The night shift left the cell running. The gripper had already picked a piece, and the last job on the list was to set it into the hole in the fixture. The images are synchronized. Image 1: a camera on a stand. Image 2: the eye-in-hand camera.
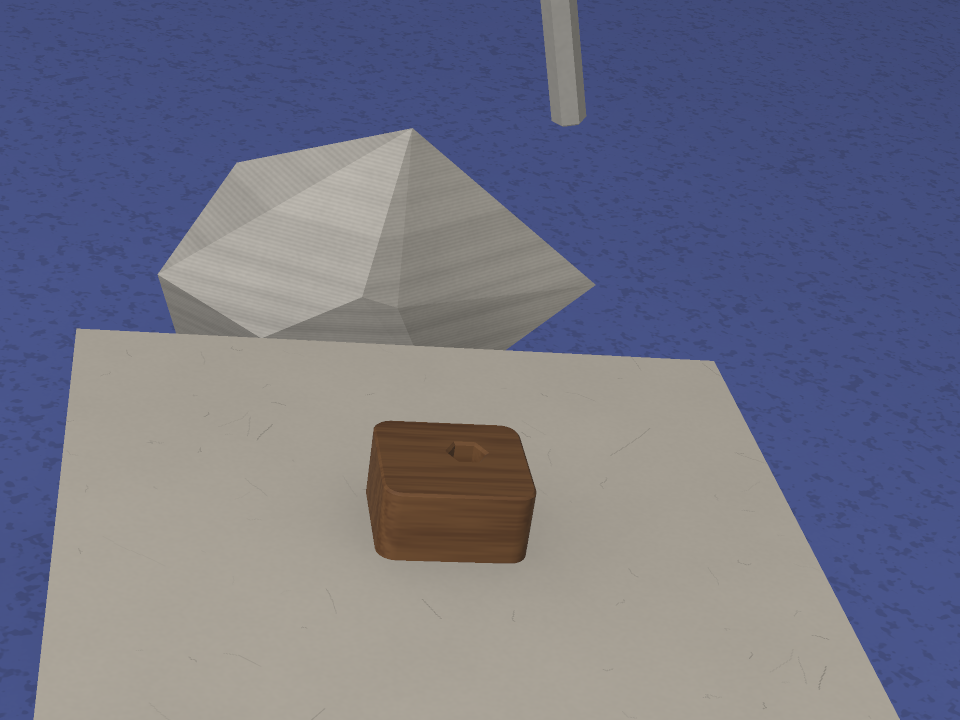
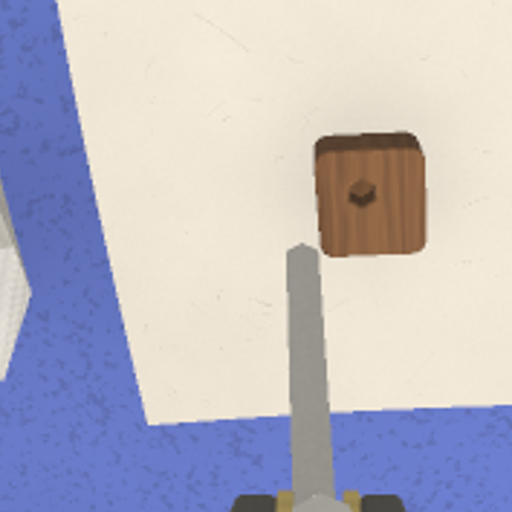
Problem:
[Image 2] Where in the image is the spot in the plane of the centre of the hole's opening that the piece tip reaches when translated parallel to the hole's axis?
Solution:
[306, 150]
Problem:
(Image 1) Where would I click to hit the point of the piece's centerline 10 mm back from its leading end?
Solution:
[562, 47]
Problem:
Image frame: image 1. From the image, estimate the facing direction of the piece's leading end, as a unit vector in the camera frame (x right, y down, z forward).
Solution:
[0.11, 0.85, 0.52]
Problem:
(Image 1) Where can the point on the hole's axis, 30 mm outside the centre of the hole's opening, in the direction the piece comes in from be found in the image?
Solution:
[497, 250]
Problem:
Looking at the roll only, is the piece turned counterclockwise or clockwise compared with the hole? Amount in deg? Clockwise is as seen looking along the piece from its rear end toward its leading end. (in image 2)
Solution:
4 degrees clockwise
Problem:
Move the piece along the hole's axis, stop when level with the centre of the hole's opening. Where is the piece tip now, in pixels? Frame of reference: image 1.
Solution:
[519, 421]
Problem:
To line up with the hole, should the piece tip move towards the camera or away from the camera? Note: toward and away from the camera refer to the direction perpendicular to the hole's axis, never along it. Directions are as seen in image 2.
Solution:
away
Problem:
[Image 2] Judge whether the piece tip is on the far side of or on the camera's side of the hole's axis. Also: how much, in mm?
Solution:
9 mm to the camera's side
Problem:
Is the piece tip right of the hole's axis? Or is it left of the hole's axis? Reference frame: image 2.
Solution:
left
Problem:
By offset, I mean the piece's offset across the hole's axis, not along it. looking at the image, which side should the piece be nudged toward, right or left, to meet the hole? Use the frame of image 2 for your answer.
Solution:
right
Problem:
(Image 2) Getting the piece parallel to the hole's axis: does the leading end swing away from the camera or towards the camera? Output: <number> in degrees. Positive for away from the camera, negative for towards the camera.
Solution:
14
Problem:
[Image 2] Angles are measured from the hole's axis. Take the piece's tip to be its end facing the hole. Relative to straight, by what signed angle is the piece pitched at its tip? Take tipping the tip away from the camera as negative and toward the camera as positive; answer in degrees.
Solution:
+14°
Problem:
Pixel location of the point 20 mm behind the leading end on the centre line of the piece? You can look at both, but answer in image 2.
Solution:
[307, 373]
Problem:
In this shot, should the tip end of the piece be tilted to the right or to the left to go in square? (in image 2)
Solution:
It should be tilted to the right.
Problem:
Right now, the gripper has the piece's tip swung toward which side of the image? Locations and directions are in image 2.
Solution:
Left
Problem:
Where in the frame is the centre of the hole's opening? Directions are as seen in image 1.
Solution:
[467, 451]
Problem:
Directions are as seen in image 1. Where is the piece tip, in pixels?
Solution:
[569, 120]
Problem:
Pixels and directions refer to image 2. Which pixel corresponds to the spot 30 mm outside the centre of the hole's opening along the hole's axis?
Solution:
[370, 264]
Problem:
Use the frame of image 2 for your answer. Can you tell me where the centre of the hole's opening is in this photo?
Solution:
[361, 193]
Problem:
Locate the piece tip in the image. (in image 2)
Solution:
[302, 256]
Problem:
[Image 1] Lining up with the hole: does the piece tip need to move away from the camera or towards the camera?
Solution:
towards
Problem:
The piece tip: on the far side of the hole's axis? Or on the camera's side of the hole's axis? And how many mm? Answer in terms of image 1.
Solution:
10 mm to the far side
